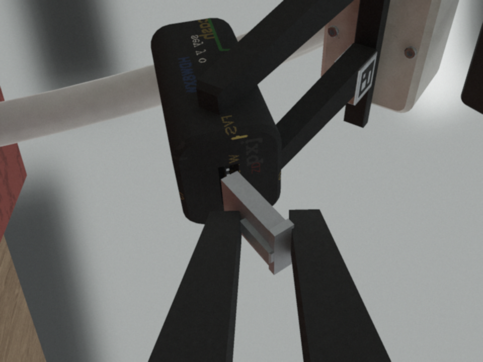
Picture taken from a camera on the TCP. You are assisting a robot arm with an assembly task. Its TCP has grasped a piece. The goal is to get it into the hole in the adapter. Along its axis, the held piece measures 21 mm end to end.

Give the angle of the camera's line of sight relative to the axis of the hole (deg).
47°

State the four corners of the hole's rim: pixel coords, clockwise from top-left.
x=217, y=167, x=238, y=163, x=241, y=200, x=222, y=204

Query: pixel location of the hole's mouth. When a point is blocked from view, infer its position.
x=230, y=184

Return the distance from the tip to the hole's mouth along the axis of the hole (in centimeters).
0.74 cm

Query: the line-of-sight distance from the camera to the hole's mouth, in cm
12.1 cm

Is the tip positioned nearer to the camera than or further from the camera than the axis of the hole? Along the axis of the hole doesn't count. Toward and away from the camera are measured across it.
nearer

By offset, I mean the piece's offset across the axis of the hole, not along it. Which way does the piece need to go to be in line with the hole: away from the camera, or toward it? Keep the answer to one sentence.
It needs to go away from the camera.

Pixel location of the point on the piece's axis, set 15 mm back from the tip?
x=267, y=234

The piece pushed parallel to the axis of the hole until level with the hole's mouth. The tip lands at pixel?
x=223, y=172

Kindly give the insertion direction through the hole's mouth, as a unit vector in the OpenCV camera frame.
[-0.23, -0.69, 0.69]

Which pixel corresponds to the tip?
x=230, y=193

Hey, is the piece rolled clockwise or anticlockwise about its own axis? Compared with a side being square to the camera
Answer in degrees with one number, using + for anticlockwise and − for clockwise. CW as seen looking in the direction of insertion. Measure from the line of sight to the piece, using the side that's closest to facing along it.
-24

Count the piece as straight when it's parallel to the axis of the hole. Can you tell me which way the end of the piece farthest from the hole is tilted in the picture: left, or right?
Right

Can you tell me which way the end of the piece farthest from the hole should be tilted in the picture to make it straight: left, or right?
Left
